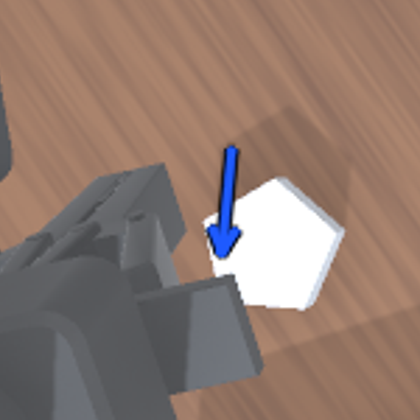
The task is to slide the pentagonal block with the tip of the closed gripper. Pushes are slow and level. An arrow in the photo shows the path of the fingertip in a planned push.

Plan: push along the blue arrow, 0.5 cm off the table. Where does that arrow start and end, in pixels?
From (231, 150) to (221, 252)

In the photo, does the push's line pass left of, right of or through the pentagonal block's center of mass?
Left of it

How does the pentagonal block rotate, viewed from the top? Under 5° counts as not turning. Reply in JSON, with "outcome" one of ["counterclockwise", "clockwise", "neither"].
{"outcome": "counterclockwise"}
